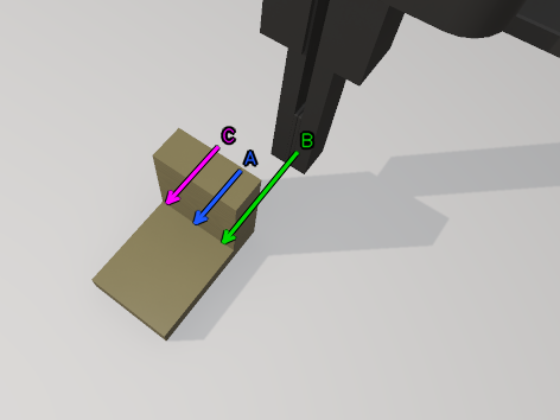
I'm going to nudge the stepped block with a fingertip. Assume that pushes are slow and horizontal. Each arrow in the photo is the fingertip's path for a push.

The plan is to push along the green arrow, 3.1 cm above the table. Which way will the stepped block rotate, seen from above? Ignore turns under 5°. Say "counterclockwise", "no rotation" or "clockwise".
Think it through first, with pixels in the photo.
The push goes from [296, 153] to [224, 241].
In the photo, it goes mostly down.
The center of mass is at [192, 222]. Projected to the push's height, it's at [190, 210].
The push's line passes right of the center of mass.
Pushing down, right of the center of mass, turns it clockwise.
Answer: clockwise
